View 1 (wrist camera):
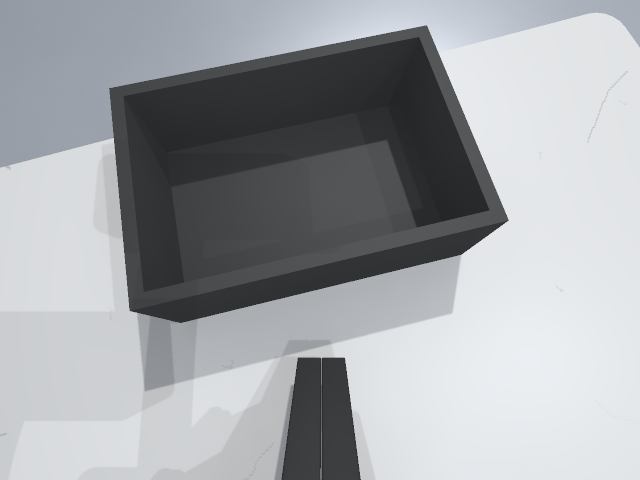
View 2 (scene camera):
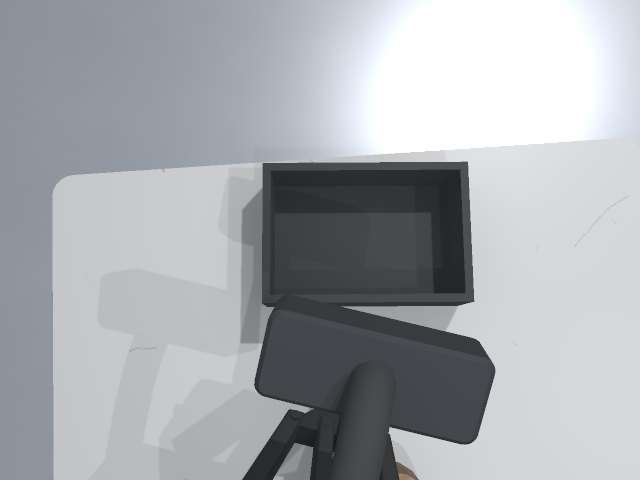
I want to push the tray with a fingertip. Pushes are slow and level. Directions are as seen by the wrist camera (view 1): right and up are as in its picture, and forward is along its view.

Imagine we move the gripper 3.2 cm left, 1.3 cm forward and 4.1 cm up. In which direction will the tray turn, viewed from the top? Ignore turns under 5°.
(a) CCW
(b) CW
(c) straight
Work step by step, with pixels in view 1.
The push goes from [321, 373] to [228, 241].
In view 1, it goes mostly up.
The center of mass is at [300, 184]. Projected to the push's height, it's at [301, 190].
The push's line passes left of the center of mass.
Pushing up, left of the center of mass, turns it clockwise.
Answer: b

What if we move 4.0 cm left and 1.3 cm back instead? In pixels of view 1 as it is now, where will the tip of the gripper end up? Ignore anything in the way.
[178, 391]
